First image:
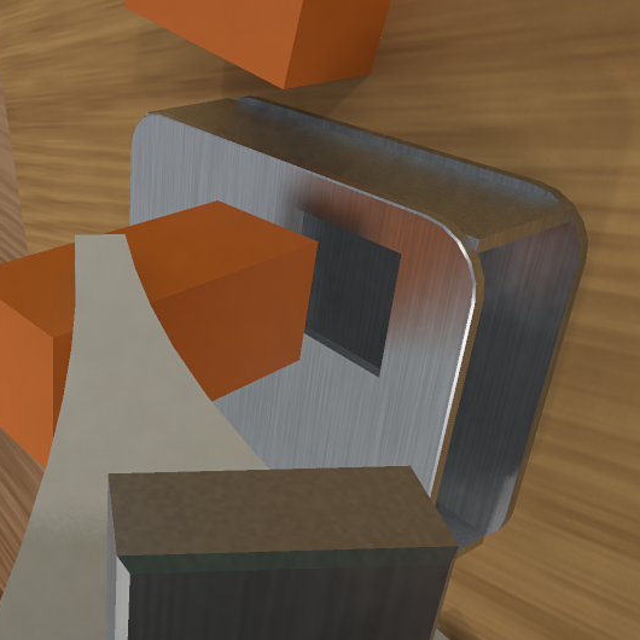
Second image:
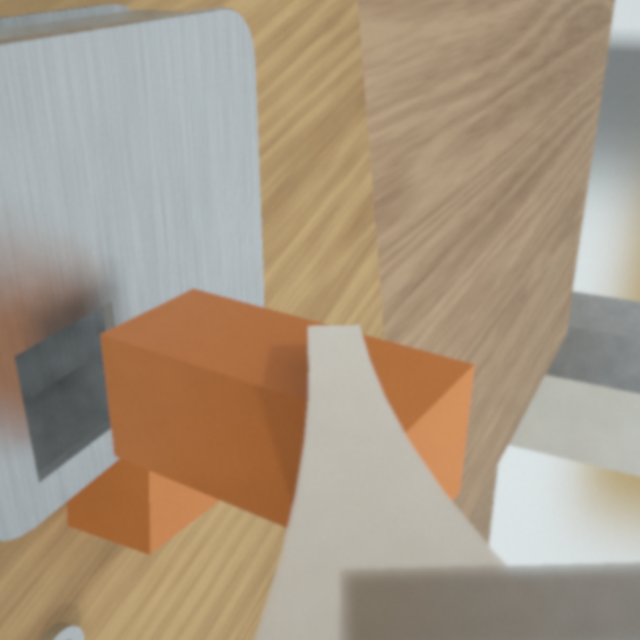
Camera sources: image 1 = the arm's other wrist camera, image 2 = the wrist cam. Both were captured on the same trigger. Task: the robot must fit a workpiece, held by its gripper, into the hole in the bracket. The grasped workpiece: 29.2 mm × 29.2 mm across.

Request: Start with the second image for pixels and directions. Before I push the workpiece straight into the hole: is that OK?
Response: No. Tilt the workpiece's back end 4 degrees toward the top of the picture and 4 degrees to the far side, pivoting on its tip. Move the workpiece 8 mm toward the bottom of the picture and 11 mm to the near side. Then guide it straight in.
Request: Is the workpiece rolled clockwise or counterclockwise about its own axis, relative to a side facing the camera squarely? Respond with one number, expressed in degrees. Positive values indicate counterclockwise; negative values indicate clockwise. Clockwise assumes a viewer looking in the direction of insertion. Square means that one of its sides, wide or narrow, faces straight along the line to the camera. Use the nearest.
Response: +36
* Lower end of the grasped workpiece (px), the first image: [257, 278]
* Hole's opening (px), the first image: [336, 290]
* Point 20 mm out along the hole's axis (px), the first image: [268, 313]
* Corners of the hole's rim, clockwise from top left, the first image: [295, 208], [401, 253], [379, 377], [282, 320]
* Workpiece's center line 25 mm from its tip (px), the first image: [177, 308]
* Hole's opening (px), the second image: [76, 389]
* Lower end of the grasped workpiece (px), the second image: [154, 370]
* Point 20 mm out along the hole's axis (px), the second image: [153, 410]
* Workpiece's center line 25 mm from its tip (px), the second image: [245, 401]
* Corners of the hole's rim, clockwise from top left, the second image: [14, 356], [111, 300], [126, 416], [39, 483]
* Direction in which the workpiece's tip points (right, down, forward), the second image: [-0.84, -0.25, 0.48]
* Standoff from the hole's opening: 10 mm
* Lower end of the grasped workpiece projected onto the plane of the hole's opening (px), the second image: [117, 361]
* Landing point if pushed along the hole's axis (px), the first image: [290, 268]
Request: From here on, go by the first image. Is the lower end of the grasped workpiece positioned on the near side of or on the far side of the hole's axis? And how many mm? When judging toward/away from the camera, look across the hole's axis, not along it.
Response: Far side, 12 mm
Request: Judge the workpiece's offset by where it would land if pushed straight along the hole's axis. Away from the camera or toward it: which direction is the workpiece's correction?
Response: Toward the camera.
